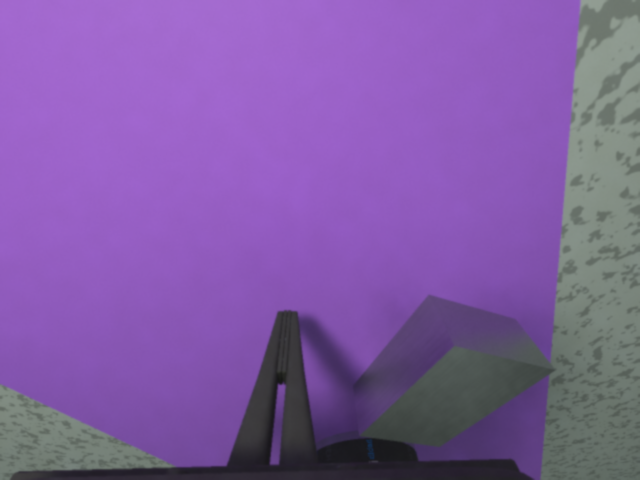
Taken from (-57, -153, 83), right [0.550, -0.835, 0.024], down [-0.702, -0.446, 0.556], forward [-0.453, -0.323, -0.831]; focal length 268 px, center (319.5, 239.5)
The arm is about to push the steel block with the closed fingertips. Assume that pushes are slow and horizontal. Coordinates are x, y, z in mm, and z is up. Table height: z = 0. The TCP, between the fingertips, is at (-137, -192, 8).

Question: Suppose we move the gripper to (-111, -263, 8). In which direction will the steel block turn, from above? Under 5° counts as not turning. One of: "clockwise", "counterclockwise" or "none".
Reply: clockwise
